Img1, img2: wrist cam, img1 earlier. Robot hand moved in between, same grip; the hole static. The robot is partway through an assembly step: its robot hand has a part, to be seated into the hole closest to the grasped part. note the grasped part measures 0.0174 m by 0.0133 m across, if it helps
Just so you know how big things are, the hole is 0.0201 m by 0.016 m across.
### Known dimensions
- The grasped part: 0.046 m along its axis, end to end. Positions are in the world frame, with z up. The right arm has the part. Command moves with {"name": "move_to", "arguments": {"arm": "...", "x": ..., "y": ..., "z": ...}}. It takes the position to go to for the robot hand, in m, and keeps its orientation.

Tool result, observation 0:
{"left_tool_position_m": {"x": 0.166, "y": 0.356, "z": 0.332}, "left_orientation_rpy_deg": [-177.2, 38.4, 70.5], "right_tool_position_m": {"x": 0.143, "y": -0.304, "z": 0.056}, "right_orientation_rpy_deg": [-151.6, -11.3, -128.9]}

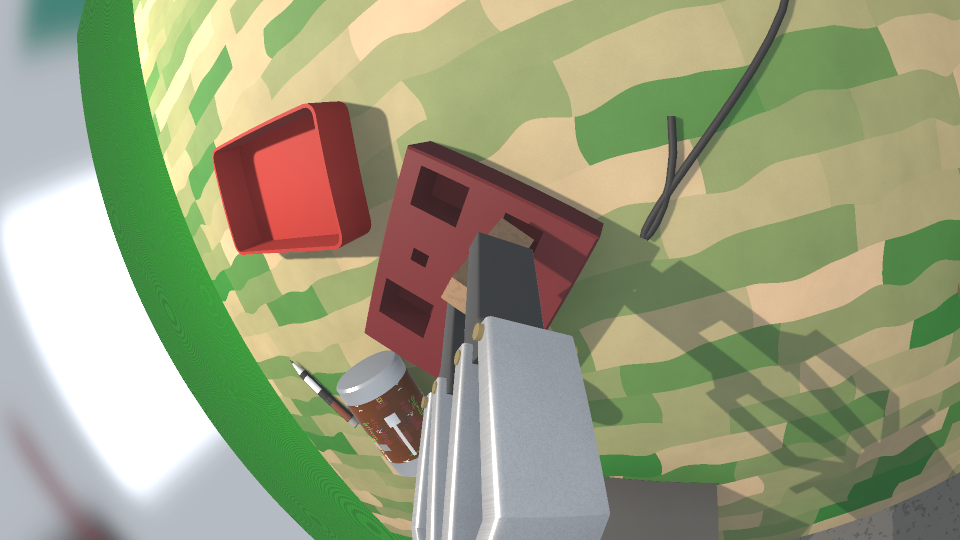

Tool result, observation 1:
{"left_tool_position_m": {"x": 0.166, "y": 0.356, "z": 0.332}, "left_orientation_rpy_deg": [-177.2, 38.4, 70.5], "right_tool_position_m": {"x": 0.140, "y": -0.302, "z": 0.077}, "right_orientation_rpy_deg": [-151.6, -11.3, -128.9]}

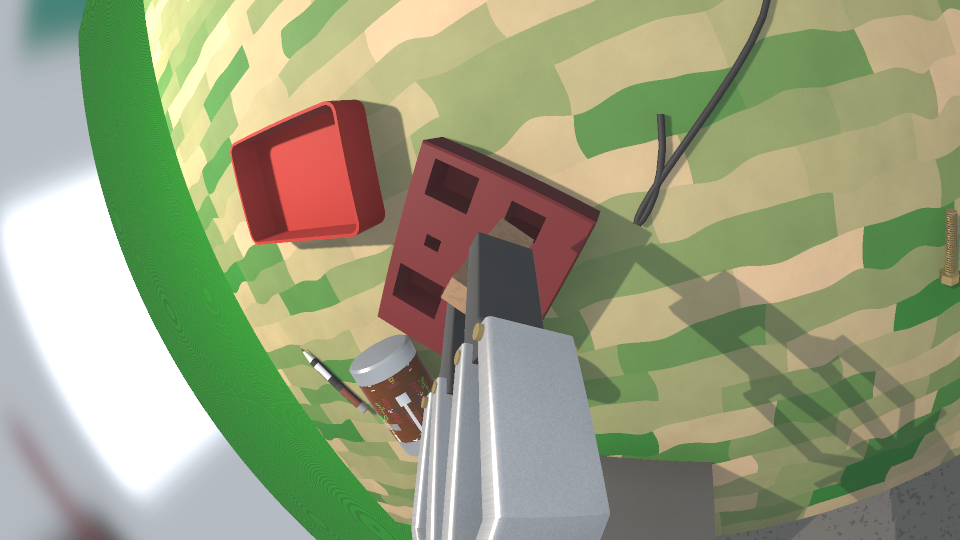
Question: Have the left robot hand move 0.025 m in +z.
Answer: {"name": "move_to", "arguments": {"arm": "left", "x": 0.166, "y": 0.356, "z": 0.357}}
